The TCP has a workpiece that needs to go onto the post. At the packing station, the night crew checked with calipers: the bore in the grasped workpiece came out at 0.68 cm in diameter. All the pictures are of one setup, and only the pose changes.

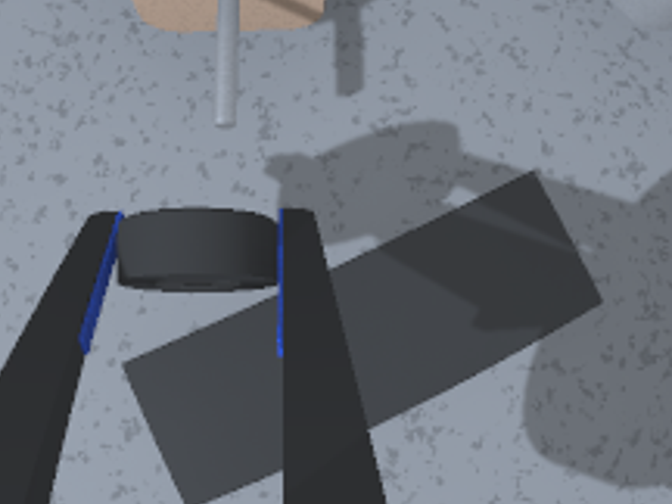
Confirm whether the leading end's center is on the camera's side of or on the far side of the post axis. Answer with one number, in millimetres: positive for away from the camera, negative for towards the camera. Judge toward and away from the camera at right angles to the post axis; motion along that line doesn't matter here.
-8.0
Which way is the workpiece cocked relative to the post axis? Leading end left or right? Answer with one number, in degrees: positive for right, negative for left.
-1.4
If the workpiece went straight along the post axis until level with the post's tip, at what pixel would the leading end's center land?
(201, 112)

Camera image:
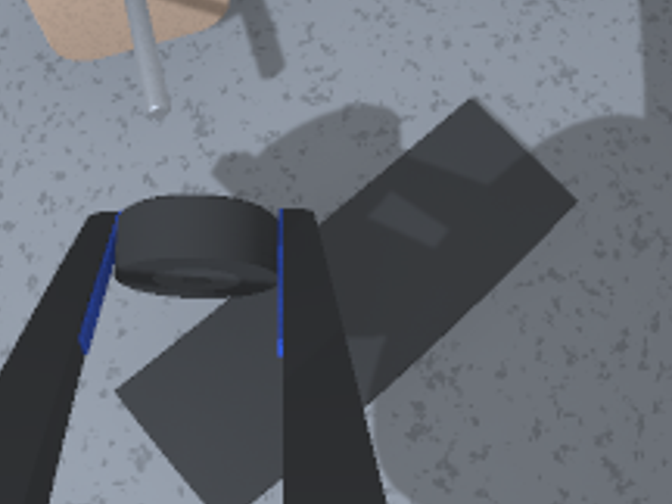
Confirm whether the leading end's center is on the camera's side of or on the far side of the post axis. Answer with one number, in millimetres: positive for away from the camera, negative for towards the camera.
-1.5
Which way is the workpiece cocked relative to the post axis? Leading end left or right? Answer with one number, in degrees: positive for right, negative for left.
+14.9
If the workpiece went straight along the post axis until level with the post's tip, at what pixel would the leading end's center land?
(170, 107)

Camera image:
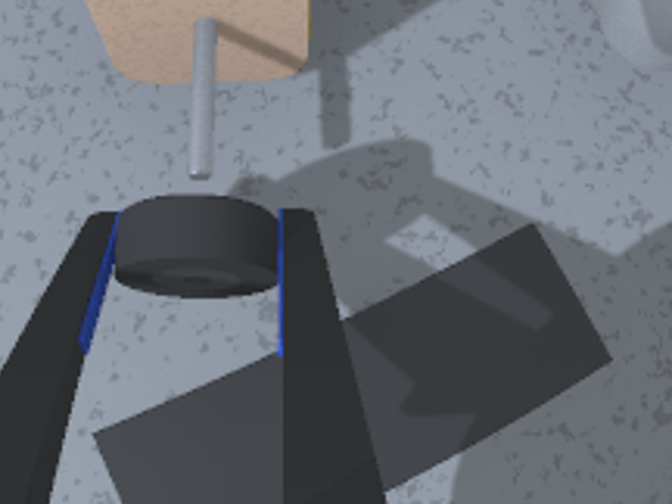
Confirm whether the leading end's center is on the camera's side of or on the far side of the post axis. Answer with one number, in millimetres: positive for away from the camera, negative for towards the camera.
0.0
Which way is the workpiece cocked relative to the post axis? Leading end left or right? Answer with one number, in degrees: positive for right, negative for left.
0.0
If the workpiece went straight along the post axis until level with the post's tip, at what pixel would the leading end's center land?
(199, 177)

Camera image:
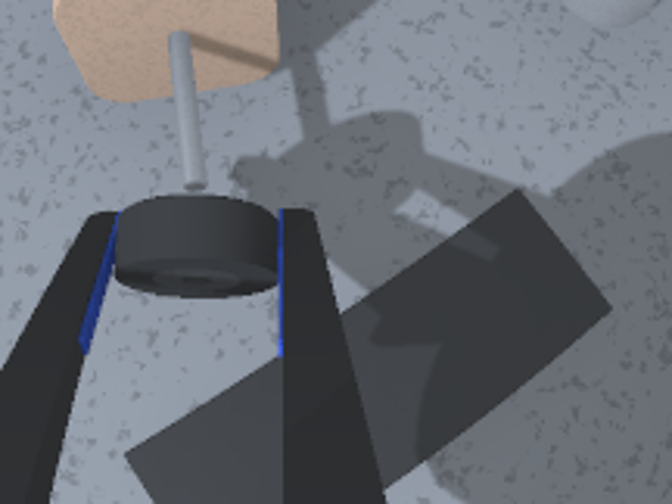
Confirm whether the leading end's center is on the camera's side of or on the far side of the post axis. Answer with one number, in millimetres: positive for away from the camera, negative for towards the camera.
-3.4
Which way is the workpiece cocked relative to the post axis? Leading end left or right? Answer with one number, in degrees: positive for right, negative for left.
+8.4
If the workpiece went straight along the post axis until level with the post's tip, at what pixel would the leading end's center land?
(193, 182)

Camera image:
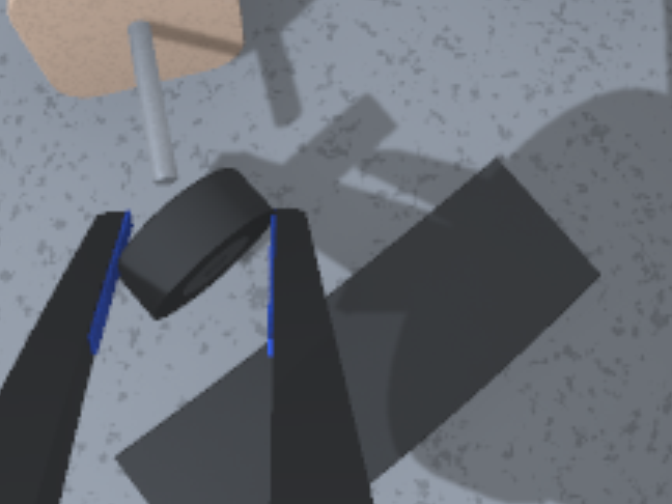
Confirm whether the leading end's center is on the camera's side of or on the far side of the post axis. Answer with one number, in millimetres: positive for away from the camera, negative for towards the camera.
+1.9
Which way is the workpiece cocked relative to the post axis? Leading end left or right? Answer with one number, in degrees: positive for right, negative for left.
-29.3
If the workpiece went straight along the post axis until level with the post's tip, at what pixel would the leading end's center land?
(168, 184)

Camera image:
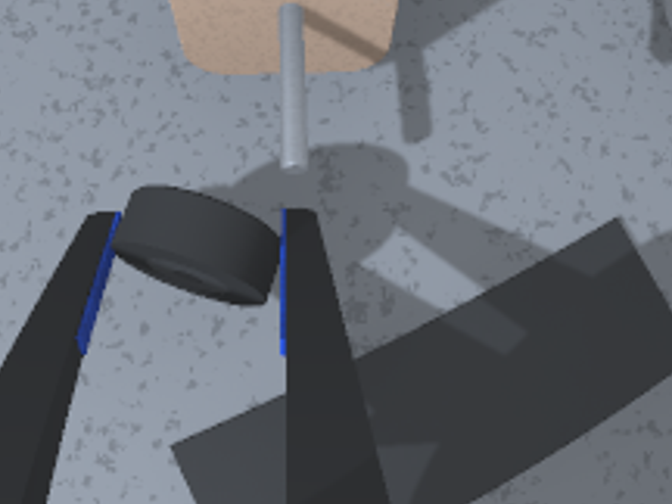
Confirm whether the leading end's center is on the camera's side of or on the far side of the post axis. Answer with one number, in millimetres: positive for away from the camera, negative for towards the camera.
+9.5
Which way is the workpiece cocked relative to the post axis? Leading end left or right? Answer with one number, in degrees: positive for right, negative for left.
+18.2
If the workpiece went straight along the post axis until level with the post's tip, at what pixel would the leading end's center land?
(208, 186)

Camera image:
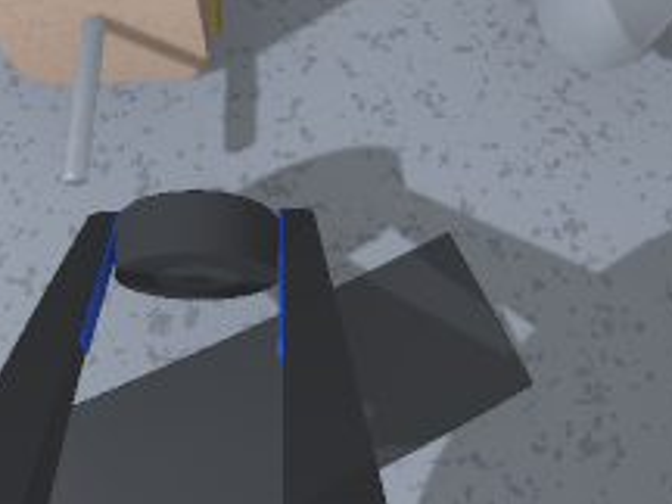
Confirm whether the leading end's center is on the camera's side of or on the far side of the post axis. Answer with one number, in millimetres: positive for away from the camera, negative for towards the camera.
+4.0
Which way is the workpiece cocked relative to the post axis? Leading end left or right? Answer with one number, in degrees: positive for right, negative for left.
-0.6
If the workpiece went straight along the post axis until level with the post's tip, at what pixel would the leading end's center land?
(198, 197)

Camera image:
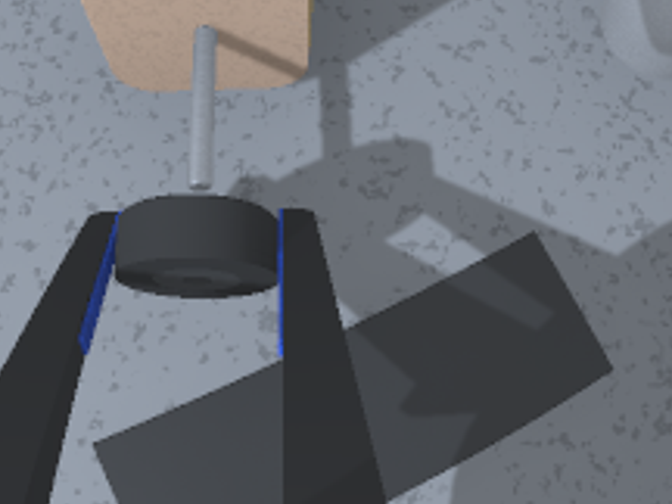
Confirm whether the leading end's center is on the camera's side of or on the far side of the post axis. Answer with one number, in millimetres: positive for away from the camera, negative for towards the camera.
0.0
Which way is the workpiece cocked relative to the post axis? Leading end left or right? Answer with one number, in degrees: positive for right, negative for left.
0.0
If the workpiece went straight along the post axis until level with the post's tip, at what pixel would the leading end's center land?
(199, 187)
